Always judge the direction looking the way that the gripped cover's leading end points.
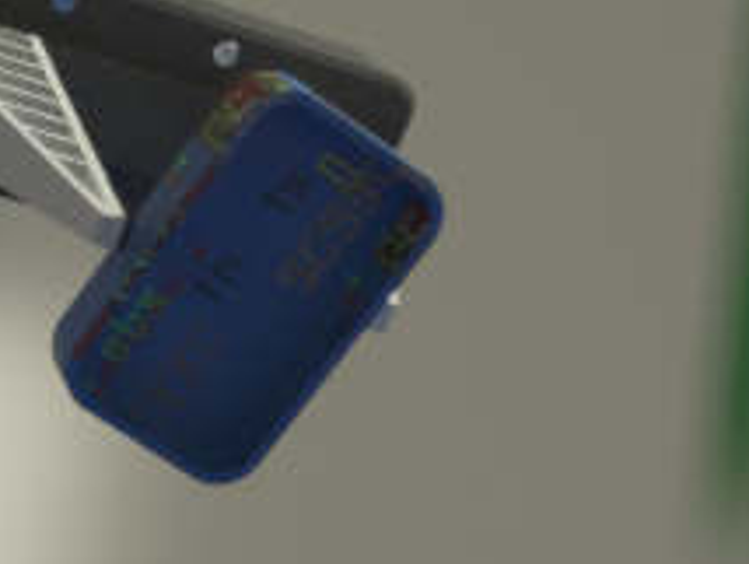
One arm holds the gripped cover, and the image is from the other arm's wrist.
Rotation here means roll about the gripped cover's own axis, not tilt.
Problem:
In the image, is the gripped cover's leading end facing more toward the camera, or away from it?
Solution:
Toward
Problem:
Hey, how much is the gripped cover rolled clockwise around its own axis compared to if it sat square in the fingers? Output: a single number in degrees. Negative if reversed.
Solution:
-16
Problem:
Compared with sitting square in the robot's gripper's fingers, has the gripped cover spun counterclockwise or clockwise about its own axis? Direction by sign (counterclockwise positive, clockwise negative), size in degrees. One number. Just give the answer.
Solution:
16
